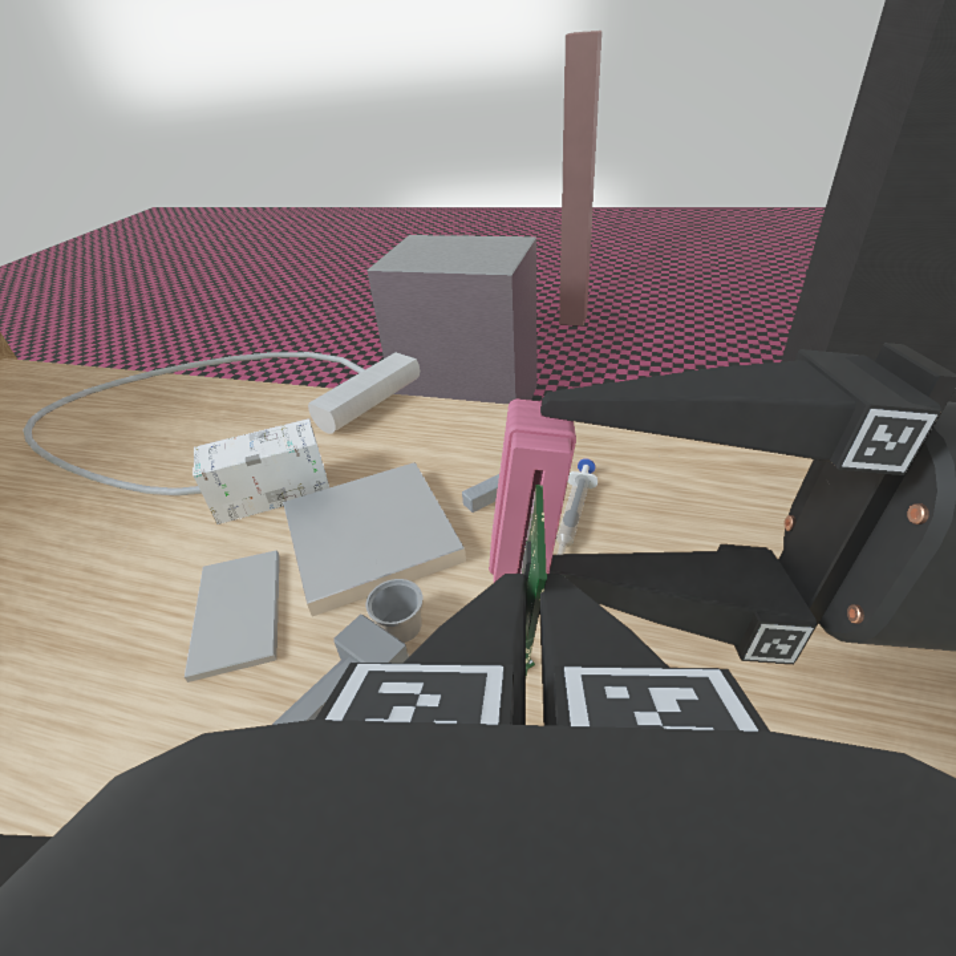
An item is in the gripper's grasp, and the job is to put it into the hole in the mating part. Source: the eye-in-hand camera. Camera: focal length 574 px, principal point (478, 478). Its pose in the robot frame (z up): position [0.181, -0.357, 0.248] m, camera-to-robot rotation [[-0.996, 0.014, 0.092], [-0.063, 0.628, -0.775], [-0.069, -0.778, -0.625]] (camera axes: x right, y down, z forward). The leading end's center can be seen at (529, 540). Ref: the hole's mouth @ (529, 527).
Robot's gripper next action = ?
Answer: It's lined up and straight, so slide it straight in.
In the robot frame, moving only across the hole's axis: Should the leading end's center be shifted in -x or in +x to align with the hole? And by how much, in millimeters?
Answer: 0.0 mm
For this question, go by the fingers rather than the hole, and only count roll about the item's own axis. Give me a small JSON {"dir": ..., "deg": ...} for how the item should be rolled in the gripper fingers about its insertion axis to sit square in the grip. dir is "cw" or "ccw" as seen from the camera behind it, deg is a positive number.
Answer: {"dir": "ccw", "deg": 8.6}
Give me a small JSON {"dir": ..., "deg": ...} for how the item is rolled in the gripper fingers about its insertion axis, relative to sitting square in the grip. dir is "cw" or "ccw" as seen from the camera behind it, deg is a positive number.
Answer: {"dir": "cw", "deg": 8.6}
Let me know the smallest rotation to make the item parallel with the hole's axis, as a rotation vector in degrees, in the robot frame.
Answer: [0, 0, 0]
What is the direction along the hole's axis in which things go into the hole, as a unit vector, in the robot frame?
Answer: [0.00, -0.99, -0.11]
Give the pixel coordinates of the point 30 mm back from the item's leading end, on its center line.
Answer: (530, 631)
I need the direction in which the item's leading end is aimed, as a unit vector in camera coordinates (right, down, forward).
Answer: [0.07, -0.54, 0.84]
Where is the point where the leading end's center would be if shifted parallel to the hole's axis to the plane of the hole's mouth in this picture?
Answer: (529, 527)
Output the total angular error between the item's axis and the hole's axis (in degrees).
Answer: 0.0°
